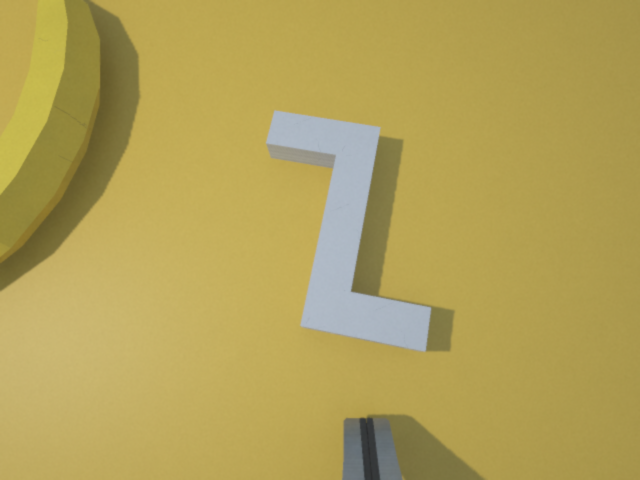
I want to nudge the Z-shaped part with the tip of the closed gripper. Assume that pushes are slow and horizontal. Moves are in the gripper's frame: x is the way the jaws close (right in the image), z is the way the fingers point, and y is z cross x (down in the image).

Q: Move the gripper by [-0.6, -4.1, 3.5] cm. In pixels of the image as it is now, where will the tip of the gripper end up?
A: [343, 261]

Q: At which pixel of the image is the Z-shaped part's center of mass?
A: [342, 225]

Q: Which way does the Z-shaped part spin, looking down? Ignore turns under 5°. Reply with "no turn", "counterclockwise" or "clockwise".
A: no turn

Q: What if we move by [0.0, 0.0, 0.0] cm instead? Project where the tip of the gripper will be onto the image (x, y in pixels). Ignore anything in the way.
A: [365, 421]
